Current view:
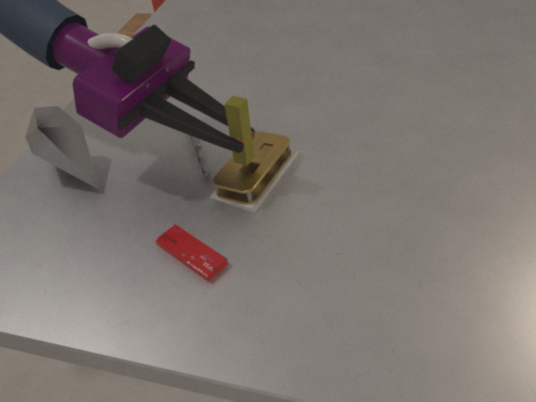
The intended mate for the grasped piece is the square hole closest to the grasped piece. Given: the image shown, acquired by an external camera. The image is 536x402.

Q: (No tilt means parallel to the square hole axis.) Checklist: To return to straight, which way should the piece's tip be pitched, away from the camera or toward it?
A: The tip should be pitched 2° toward the camera.
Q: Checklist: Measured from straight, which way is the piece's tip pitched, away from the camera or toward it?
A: The tip is pitched 2° away from the camera.
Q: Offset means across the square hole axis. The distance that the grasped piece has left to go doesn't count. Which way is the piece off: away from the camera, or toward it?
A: away
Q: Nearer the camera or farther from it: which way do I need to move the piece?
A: Nearer the camera.
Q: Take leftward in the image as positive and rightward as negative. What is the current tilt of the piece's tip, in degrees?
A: 4°
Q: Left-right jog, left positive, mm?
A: -3.7 mm
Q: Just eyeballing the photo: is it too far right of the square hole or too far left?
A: It's too far left.
